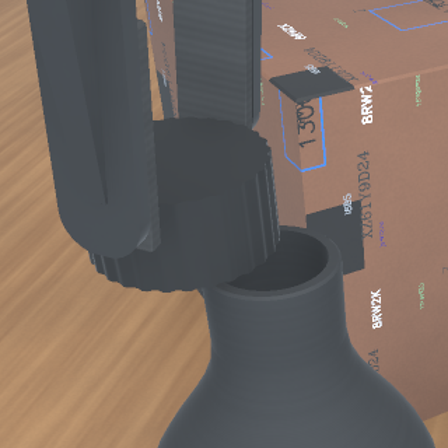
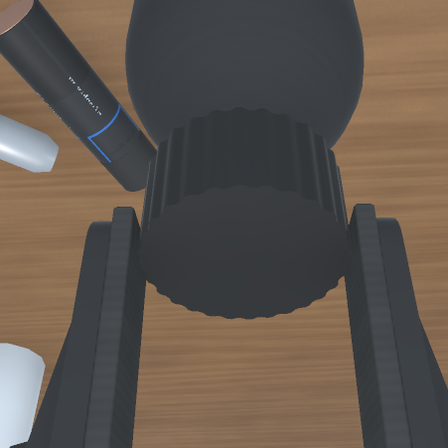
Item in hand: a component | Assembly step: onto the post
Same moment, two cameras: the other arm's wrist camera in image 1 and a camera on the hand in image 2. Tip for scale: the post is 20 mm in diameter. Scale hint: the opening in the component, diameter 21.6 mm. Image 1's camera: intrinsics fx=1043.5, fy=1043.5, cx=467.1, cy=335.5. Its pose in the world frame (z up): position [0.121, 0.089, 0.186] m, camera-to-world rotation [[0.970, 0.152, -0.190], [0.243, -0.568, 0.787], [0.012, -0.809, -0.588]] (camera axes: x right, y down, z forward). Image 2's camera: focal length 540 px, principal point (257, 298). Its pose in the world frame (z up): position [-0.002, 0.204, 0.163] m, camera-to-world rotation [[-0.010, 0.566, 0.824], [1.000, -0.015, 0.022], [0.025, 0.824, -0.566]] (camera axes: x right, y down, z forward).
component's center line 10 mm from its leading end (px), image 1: (175, 178)
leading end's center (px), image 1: (186, 241)
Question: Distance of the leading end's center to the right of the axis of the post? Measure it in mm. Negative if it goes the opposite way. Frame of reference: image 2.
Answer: -0.5
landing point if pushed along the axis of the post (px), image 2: (244, 182)
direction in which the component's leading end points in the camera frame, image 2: [-0.02, -0.82, 0.57]
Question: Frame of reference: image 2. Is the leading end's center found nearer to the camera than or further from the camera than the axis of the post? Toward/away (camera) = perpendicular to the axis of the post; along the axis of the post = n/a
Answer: nearer
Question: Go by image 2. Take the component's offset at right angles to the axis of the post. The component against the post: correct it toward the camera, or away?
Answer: away
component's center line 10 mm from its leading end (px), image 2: (245, 243)
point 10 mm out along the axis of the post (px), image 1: (263, 196)
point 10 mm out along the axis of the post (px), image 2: (249, 291)
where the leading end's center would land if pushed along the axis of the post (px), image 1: (187, 249)
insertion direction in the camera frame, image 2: [-0.02, -0.82, 0.57]
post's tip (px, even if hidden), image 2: (248, 240)
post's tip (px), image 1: (270, 259)
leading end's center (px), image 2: (244, 188)
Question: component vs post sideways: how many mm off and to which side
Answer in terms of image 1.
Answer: 11.3 mm, left
